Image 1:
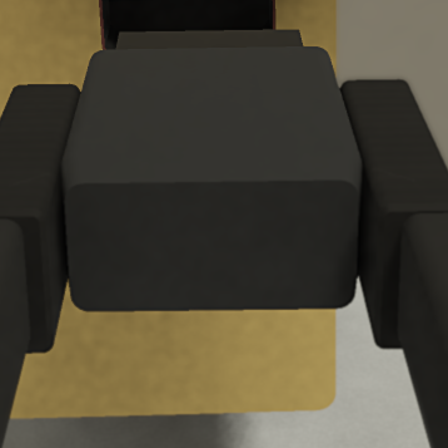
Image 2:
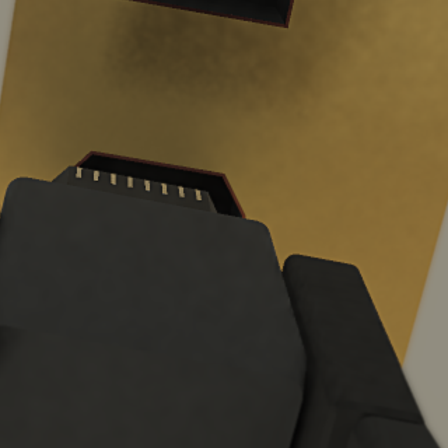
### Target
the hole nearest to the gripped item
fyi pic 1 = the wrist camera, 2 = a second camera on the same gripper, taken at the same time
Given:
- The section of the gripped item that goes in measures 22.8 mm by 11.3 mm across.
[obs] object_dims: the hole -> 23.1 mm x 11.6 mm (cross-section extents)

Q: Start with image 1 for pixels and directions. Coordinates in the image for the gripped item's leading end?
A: (209, 72)
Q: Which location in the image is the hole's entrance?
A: (188, 36)
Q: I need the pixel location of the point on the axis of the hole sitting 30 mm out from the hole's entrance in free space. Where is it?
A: (185, 117)
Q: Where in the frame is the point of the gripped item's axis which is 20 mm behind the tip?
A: (210, 131)
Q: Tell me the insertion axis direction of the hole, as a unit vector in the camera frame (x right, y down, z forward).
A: [0.01, -0.34, 0.94]
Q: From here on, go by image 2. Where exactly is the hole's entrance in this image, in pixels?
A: (148, 209)
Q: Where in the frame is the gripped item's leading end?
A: (128, 223)
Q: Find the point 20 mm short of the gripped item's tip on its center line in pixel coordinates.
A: (129, 291)
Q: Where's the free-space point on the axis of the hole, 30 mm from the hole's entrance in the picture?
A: (153, 306)
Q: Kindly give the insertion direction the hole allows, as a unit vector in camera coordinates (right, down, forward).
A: [0.01, -0.34, 0.94]
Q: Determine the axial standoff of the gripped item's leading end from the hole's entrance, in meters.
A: 0.0107 m
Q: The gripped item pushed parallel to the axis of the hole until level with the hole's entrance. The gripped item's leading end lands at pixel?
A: (128, 194)
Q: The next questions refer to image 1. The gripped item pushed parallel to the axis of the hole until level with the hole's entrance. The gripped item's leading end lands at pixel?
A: (209, 46)
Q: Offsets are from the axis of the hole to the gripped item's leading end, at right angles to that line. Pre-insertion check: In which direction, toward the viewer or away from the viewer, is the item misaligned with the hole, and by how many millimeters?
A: Away from the viewer, 1.4 mm
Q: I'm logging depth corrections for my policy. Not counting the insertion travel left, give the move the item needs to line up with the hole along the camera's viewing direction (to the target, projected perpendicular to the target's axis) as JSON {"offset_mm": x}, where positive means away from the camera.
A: {"offset_mm": -1.4}
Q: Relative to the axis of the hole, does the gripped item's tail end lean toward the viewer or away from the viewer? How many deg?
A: 0°
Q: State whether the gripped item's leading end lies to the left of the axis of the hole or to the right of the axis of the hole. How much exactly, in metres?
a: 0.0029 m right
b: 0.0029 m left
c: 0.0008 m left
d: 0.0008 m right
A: a
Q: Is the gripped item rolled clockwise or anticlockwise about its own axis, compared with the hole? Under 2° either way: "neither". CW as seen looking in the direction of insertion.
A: neither
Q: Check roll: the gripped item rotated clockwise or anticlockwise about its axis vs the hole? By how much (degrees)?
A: Clockwise, 1°
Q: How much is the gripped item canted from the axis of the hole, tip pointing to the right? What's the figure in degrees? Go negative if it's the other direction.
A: 0
